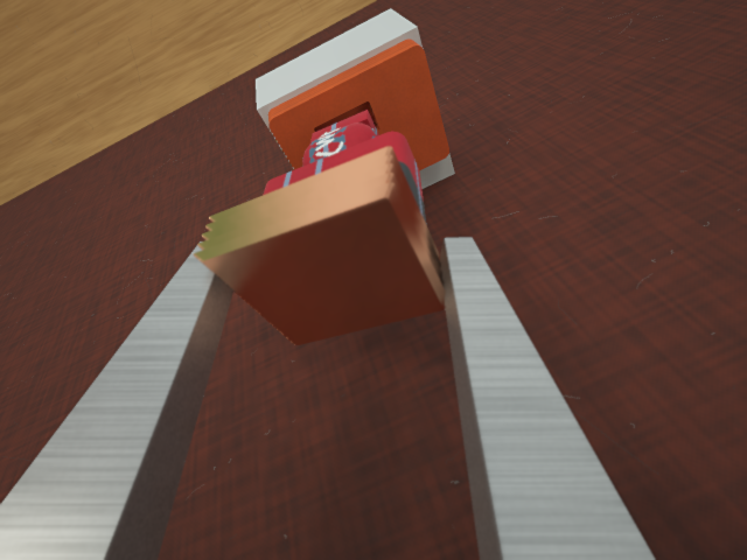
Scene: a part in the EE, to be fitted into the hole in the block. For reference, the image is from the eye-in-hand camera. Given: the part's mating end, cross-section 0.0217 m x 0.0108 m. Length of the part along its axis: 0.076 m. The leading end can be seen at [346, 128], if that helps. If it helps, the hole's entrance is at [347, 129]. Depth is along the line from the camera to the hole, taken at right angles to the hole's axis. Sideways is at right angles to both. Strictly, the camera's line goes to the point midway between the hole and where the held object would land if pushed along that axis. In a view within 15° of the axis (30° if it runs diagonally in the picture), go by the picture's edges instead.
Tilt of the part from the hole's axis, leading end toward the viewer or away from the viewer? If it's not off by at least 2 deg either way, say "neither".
neither
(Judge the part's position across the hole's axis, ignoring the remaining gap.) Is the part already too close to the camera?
Yes
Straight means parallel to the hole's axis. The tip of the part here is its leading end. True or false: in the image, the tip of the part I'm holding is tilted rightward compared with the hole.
True
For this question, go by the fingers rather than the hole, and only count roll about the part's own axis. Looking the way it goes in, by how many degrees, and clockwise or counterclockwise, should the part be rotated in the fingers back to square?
It should be rotated 22° clockwise back to square.
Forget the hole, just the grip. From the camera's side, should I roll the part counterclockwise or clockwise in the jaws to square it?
clockwise
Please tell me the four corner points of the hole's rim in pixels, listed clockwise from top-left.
[313, 128], [368, 100], [380, 129], [327, 155]
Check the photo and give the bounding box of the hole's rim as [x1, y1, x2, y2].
[313, 100, 380, 155]
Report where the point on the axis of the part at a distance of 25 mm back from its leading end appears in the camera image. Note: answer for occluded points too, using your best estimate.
[343, 166]
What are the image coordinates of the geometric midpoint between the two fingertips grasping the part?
[337, 250]
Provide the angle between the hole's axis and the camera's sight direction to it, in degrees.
24
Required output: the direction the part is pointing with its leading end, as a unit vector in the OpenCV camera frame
[0.00, -0.76, 0.65]
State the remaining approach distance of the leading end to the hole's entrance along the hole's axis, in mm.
6.2 mm
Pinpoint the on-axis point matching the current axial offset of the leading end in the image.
[350, 135]
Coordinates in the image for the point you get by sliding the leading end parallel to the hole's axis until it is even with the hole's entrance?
[343, 121]
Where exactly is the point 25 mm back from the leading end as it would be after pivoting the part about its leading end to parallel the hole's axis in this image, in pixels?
[360, 158]
